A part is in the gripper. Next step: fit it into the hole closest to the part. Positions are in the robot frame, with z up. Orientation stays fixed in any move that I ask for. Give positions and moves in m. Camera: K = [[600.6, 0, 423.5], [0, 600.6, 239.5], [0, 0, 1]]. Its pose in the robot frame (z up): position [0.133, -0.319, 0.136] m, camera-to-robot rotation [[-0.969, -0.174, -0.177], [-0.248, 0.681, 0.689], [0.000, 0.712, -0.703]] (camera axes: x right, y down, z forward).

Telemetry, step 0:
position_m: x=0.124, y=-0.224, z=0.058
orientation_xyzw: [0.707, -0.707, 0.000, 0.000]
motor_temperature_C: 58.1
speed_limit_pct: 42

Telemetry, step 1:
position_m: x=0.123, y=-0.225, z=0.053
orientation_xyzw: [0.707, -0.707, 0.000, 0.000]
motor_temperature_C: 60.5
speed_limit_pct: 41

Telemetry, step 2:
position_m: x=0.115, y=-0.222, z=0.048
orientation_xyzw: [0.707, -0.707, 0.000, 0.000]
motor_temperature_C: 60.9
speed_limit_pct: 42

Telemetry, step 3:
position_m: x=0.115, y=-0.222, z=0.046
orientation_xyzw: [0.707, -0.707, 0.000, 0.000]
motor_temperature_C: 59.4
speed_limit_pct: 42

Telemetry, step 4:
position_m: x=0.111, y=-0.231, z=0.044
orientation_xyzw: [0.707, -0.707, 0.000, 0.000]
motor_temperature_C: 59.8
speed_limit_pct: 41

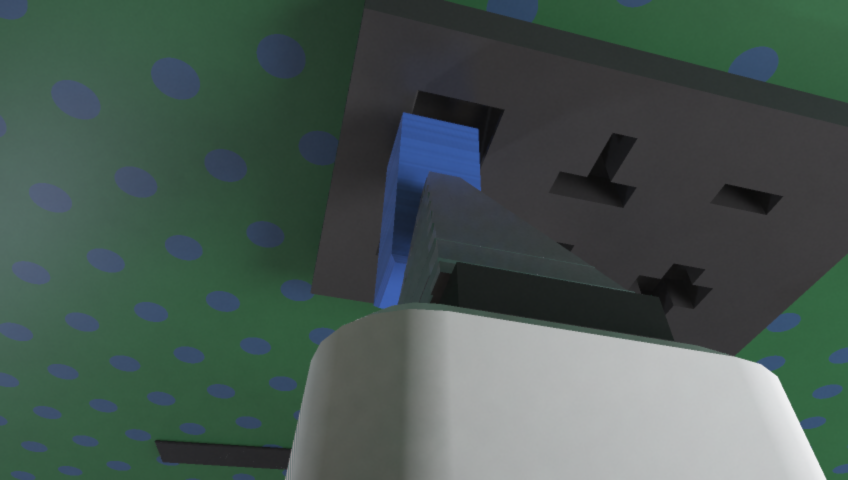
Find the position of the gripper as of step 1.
x=0.123, y=-0.225, z=0.053
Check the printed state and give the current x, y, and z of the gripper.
x=0.111, y=-0.231, z=0.044
